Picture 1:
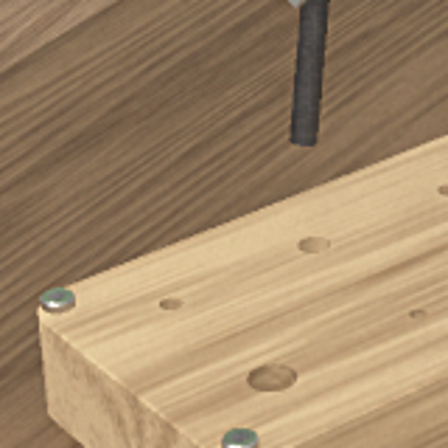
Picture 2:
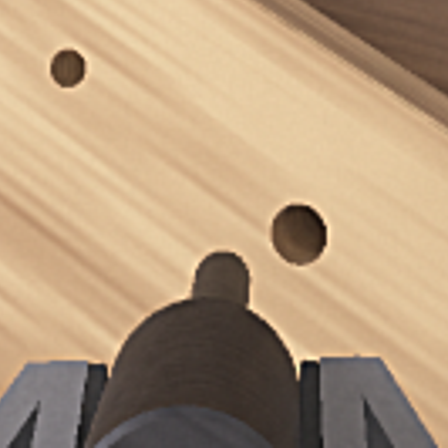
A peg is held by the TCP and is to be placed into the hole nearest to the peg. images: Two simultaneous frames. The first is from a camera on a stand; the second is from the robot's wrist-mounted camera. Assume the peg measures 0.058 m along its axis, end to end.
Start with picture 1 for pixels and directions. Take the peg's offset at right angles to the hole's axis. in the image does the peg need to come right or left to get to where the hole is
right

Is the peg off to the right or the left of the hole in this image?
The left

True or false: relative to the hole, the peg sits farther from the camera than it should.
False

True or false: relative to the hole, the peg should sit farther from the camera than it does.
True

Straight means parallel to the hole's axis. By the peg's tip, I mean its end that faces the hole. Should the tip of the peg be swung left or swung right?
It should be swung right.

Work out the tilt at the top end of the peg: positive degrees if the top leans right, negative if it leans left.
+8°

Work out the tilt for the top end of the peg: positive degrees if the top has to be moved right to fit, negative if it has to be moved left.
-8°

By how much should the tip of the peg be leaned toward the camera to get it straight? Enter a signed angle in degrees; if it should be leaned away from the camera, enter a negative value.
-11°
